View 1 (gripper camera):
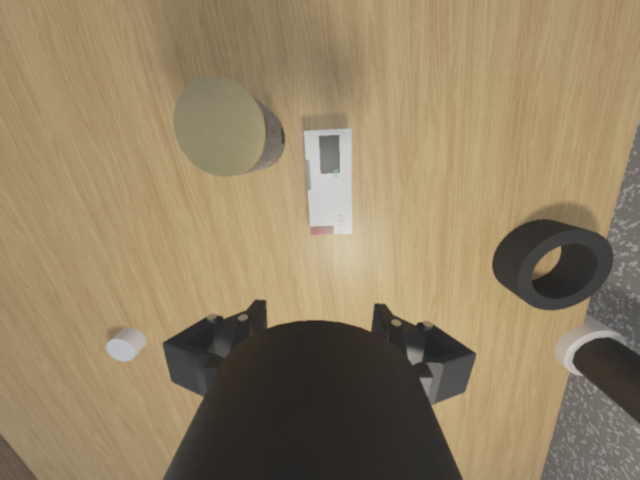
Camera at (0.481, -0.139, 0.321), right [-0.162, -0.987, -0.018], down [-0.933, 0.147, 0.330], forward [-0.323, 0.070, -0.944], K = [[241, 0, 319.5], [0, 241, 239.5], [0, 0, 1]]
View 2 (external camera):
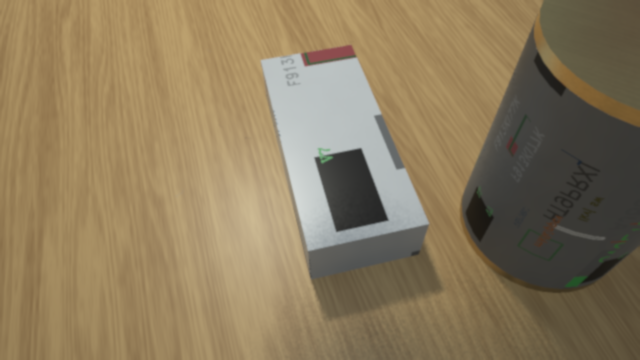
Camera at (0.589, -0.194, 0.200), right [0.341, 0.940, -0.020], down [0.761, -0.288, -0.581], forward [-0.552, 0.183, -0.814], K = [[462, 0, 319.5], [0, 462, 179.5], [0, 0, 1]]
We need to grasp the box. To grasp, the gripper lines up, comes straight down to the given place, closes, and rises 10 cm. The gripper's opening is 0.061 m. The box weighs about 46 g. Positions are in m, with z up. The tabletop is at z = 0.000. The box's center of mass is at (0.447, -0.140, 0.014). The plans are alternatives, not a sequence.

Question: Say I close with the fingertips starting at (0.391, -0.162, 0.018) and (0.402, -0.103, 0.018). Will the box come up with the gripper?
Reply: Yes

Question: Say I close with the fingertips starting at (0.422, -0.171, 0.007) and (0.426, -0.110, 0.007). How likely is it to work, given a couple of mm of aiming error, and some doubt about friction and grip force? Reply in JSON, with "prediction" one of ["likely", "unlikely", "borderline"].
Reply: {"prediction": "borderline"}

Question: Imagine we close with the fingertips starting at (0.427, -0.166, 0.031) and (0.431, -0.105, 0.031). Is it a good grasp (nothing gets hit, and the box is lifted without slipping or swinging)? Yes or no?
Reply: No

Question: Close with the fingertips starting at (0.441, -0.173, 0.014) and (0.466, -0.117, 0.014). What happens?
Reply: A finger hits the box on the way in.

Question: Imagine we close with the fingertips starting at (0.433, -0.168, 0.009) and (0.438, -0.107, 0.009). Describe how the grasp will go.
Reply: It's held firmly, and lifts cleanly.

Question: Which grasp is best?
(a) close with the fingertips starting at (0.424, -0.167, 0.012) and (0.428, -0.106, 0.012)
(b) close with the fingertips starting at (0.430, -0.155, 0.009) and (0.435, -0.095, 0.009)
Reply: (a)

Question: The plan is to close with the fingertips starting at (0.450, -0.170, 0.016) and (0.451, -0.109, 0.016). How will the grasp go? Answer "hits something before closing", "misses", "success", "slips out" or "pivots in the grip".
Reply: success
